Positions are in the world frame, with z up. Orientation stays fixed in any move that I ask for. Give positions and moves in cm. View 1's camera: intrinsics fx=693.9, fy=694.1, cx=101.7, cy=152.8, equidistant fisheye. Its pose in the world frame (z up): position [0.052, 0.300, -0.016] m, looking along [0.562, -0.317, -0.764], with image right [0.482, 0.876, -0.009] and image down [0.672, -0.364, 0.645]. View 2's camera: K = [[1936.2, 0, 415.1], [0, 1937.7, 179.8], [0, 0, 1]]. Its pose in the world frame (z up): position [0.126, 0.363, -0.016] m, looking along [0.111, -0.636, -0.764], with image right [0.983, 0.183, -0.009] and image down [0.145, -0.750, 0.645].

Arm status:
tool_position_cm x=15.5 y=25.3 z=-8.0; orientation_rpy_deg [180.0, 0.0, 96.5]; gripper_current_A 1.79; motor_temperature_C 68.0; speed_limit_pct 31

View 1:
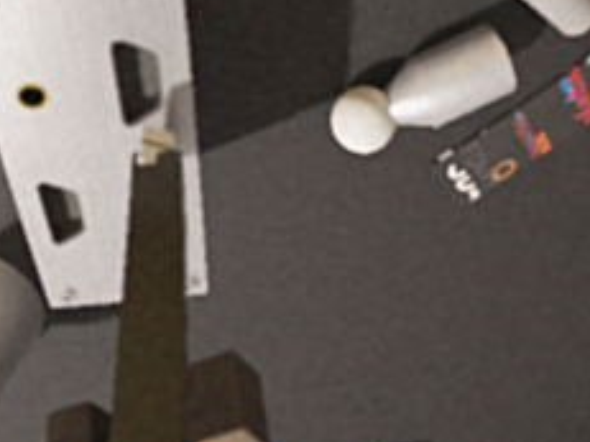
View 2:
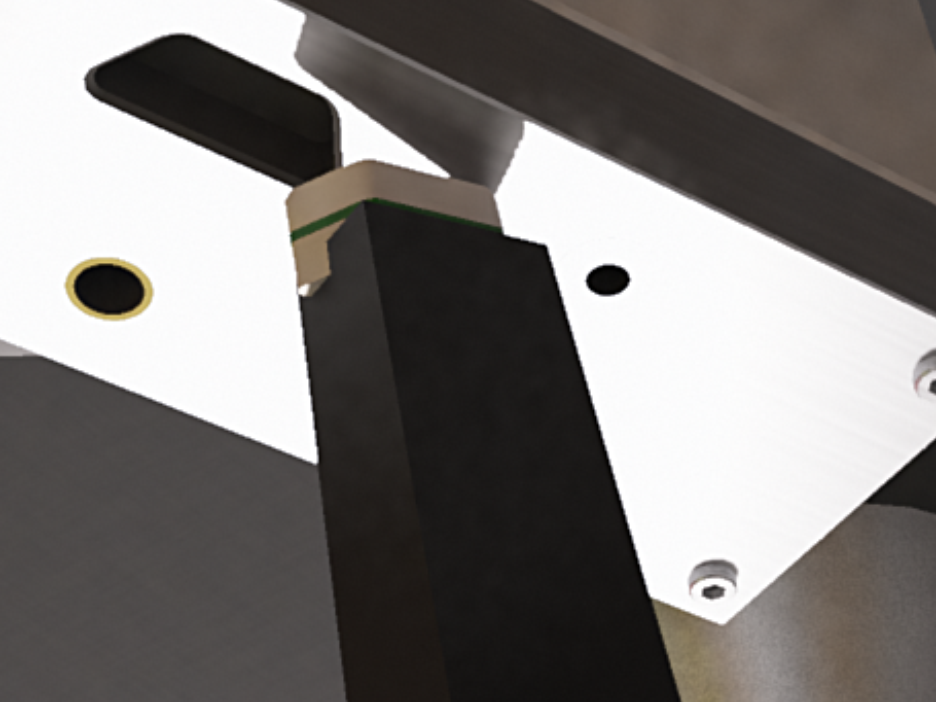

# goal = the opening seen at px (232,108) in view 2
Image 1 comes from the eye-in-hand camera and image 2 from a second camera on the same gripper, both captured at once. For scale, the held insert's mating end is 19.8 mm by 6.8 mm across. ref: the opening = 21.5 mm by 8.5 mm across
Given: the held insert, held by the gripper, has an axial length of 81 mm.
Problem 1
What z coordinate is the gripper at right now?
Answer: -8.0

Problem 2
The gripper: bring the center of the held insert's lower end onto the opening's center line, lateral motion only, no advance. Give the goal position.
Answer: x=14.0 y=25.5 z=-8.0

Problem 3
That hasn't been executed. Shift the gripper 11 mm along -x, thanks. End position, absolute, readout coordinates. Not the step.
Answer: x=14.4 y=25.3 z=-8.0
